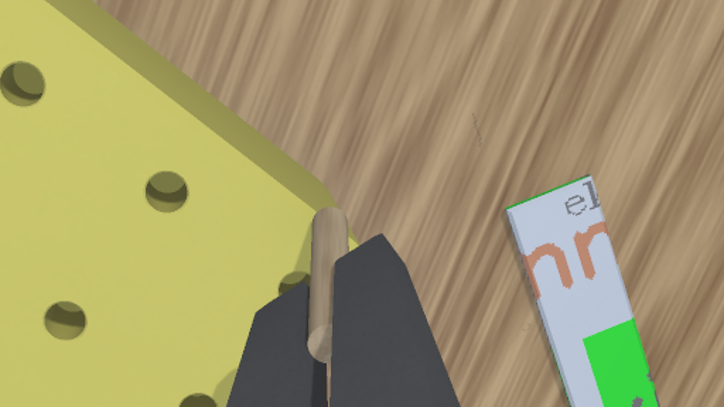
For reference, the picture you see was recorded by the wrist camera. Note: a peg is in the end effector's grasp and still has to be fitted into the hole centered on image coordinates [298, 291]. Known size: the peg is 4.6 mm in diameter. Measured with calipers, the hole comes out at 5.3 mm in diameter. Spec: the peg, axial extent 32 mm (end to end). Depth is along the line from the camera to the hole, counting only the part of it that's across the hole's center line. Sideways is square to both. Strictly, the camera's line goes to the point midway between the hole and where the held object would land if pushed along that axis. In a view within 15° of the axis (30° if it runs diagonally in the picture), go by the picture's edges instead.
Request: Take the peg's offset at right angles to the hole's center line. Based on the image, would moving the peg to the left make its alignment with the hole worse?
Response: No

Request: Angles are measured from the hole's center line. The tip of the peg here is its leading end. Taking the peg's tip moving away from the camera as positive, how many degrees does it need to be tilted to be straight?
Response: 5.5°

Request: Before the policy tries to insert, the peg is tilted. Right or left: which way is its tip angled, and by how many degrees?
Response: Right, 10.1 degrees

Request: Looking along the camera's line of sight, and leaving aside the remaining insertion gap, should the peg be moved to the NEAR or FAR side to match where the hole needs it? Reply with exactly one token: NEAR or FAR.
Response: FAR

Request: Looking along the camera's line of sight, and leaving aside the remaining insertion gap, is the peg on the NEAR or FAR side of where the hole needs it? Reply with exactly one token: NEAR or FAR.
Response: NEAR

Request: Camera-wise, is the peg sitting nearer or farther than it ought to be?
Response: nearer
